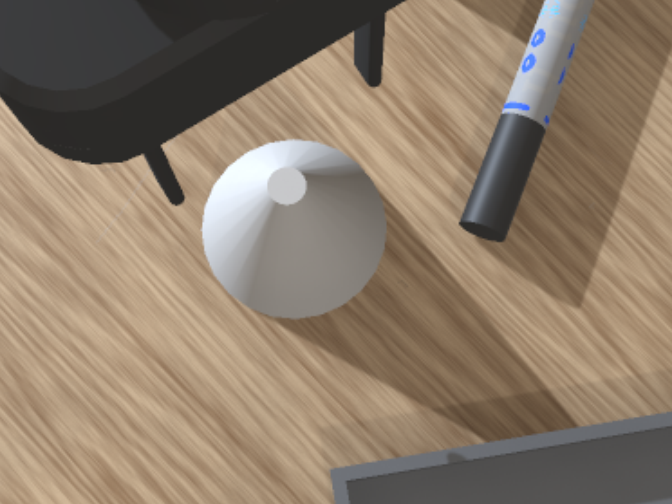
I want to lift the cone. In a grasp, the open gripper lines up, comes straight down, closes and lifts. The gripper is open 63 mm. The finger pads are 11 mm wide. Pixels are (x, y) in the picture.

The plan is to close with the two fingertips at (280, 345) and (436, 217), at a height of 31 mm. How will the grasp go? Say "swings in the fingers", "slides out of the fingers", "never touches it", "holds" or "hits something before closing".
never touches it
